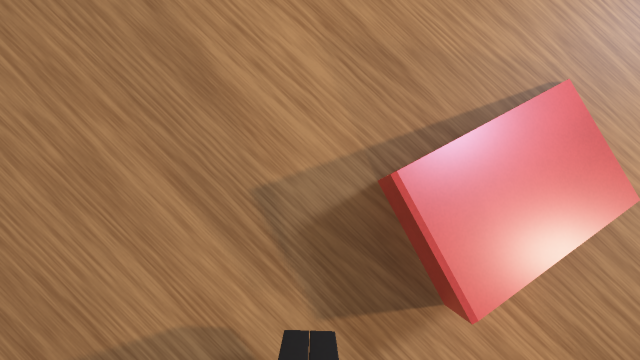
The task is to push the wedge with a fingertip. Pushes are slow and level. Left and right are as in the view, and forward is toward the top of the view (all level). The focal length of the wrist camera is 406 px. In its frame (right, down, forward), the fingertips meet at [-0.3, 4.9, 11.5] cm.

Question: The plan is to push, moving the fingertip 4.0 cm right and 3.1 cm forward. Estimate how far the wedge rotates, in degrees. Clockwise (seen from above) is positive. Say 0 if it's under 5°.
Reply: 0

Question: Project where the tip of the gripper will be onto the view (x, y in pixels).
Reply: [448, 241]

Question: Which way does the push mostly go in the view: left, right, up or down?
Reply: right

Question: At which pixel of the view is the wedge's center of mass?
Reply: [491, 203]

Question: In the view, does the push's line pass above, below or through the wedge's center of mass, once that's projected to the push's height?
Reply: Through it
